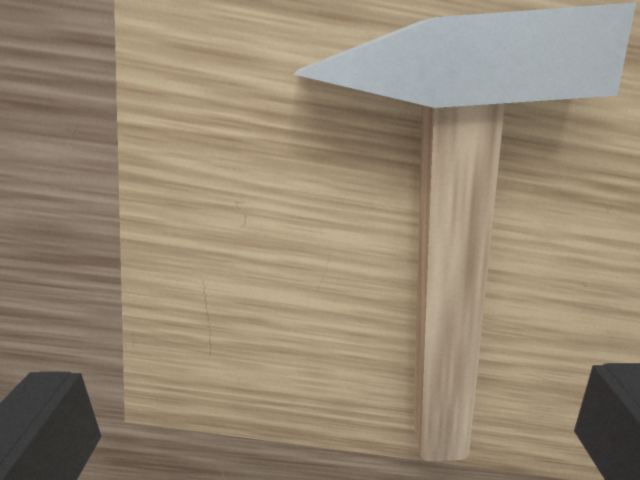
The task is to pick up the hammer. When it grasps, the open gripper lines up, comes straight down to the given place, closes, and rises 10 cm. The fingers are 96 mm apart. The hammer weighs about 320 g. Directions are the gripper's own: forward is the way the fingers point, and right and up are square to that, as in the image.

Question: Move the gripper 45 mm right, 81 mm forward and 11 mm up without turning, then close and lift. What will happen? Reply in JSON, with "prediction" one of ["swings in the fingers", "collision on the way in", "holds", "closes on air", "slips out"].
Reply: {"prediction": "holds"}

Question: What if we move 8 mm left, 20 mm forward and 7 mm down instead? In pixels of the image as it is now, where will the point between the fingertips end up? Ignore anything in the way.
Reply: [299, 362]

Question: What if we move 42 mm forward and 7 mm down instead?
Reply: [332, 311]

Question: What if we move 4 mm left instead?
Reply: [313, 401]

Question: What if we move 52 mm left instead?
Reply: [75, 404]

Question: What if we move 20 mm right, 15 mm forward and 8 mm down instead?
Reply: [420, 378]
